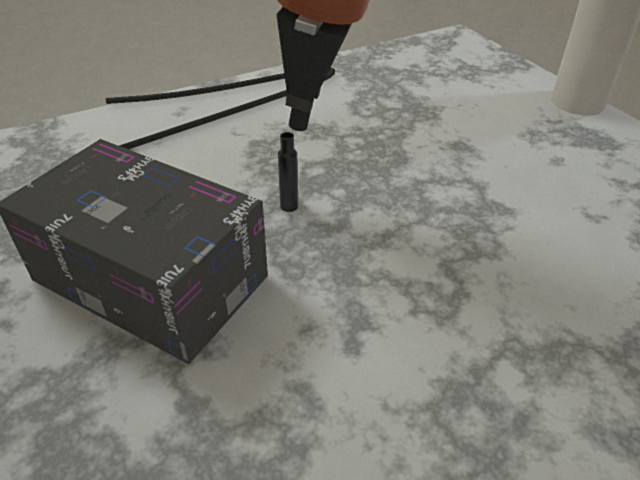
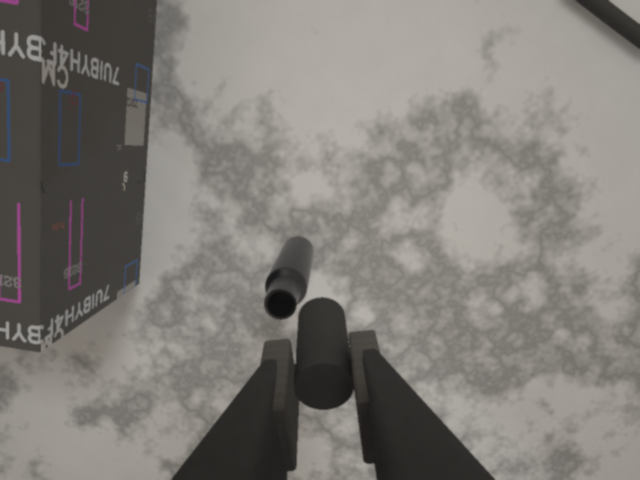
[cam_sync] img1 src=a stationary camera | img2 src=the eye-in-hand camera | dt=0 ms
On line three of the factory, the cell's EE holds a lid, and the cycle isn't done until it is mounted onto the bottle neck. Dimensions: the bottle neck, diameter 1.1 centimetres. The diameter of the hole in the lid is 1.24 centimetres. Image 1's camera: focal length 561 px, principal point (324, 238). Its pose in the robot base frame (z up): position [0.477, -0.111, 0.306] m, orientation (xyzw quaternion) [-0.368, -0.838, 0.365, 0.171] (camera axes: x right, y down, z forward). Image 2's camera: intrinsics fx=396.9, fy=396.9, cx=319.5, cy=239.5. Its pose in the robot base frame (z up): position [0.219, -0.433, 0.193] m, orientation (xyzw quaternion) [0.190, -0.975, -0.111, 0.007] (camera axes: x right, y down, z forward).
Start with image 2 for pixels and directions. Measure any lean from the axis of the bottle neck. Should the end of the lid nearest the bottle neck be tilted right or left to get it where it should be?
right

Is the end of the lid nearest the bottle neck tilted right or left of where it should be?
left

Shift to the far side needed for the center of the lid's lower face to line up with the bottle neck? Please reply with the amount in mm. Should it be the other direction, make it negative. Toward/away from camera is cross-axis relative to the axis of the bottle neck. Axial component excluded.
-0.9

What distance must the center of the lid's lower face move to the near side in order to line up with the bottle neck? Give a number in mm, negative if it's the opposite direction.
0.9

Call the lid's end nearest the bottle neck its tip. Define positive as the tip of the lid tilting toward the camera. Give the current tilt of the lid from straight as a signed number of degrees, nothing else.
10

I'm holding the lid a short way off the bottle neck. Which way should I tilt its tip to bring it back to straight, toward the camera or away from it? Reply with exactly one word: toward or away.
away
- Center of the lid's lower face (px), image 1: (297, 126)
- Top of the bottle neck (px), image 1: (287, 135)
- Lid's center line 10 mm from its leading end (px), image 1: (300, 115)
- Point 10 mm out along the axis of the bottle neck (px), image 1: (286, 124)
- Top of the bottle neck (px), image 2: (280, 304)
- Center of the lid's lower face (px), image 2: (321, 316)
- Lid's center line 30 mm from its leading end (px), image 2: (323, 383)
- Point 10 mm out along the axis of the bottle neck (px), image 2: (276, 317)
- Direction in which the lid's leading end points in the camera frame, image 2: [-0.02, -0.39, 0.92]
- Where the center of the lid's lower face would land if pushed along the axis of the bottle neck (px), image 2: (321, 315)
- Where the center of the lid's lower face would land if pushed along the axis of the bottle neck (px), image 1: (297, 127)

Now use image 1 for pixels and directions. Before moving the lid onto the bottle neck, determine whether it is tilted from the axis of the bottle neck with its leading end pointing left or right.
Left

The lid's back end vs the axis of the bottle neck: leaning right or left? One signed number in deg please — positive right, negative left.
11
